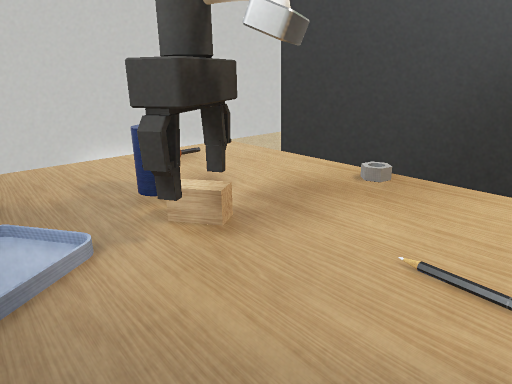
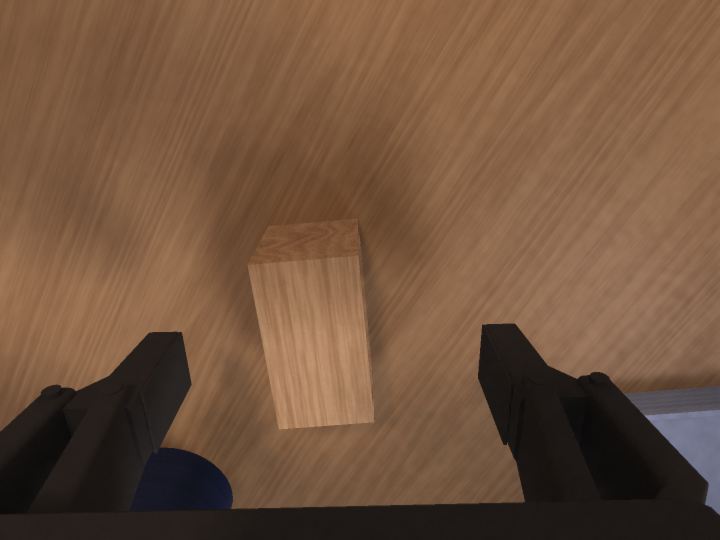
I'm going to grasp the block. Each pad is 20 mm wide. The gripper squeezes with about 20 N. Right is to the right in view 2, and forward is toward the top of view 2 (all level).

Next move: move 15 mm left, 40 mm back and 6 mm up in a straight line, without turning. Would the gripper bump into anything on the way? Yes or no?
No
